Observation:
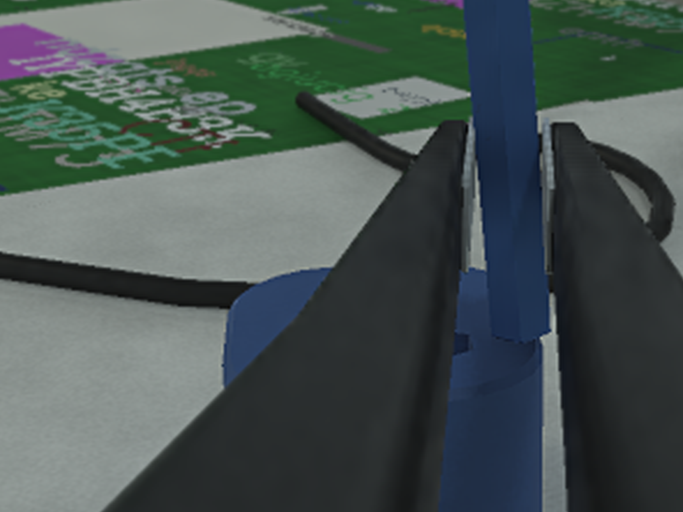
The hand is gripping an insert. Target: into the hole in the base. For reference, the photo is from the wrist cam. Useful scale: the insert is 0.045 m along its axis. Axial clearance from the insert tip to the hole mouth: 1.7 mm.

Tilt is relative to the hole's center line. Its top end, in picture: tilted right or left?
left
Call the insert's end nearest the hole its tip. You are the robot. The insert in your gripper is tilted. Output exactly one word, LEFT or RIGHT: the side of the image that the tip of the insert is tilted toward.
RIGHT
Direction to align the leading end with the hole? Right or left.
left
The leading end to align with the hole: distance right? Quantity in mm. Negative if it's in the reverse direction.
-8.7
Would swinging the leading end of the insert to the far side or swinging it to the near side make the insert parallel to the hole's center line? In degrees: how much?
near side, 8°
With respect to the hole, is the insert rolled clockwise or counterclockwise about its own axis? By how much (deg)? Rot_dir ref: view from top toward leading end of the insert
clockwise, 9°
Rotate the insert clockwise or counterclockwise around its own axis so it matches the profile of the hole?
counterclockwise
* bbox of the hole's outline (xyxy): [407, 329, 473, 358]
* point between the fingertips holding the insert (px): (508, 154)
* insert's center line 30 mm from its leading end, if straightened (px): (522, 53)
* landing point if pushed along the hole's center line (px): (521, 342)
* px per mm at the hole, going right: 9.4
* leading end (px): (521, 328)
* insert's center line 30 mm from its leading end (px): (501, 66)
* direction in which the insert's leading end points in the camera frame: [0.06, 0.91, 0.42]
